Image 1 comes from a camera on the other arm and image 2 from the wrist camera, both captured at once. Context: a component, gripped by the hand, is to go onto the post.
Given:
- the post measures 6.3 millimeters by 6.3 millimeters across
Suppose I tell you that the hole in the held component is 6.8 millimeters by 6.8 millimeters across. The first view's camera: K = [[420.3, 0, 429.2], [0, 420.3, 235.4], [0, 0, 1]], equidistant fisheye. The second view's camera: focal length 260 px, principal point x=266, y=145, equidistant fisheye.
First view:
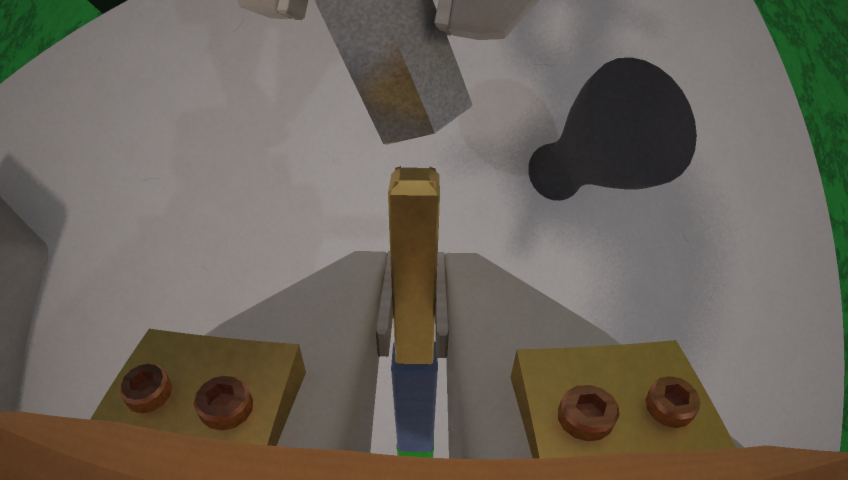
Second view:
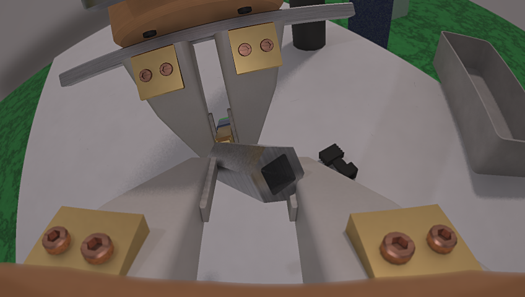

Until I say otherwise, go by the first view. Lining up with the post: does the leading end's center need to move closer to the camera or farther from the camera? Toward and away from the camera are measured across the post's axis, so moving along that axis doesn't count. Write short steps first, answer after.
Leading end at x=423, y=118, post at x=414, y=173
Gap along the axis ≈ 6.3 mm
Pushed straight on, it lands at x=422, y=163
Its miss has a component of 10.7 px farther from the camera
Scale that way ≈ 3.29 px/mm
Offset = 10.7 / 3.29 = 3.3 mm
Answer: Closer
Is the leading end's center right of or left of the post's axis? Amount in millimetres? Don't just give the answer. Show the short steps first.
Leading end at x=423, y=118, post at x=414, y=173
Gap along the axis ≈ 6.3 mm
Pushed straight on, it lands at x=422, y=163
Its miss has a component of 7.9 px right
Scale that way ≈ 7.77 px/mm
Offset = 7.9 / 7.77 = 1.0 mm
Answer: Right, 1.0 mm
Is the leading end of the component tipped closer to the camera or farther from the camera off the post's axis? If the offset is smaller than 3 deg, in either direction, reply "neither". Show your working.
If it were straight, the component would be seen about 72° from end-on
It's seen about 71° from end-on
Its back end leans 72 - 71 = 1° closer to the camera, so its leading end points farther from the camera
Answer: neither
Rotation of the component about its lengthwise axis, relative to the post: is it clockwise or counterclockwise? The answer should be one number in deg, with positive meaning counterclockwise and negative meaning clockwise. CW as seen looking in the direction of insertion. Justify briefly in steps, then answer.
Across its leading end, its midline runs from x=381, y=137 to x=465, y=100
Matched to the post, that would run from x=381, y=134 to x=467, y=103
So it's rolled about 13° counterclockwise
Answer: 13
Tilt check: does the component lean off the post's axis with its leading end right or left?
Right
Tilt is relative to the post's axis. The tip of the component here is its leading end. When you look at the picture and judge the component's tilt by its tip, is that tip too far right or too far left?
The tip is too far right.
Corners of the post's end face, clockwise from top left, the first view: x=395, y=165, x=435, y=165, x=435, y=183, x=392, y=183
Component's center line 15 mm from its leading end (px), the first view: x=376, y=8
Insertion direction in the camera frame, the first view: [-0.02, 0.83, 0.56]
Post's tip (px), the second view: x=225, y=146
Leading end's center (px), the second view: x=224, y=160
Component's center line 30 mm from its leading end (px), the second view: x=272, y=172
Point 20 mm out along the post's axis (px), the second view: x=224, y=160
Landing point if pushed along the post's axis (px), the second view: x=225, y=156
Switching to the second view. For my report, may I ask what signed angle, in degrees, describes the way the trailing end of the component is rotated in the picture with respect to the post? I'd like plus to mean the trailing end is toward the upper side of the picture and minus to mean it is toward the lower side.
+7°
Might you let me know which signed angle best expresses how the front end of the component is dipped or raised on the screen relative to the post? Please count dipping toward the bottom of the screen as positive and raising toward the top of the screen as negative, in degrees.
+7°
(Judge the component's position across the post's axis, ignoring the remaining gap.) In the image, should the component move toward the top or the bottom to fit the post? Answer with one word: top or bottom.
top
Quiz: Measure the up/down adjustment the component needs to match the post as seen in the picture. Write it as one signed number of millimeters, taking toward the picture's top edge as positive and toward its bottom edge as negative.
+3.4 mm
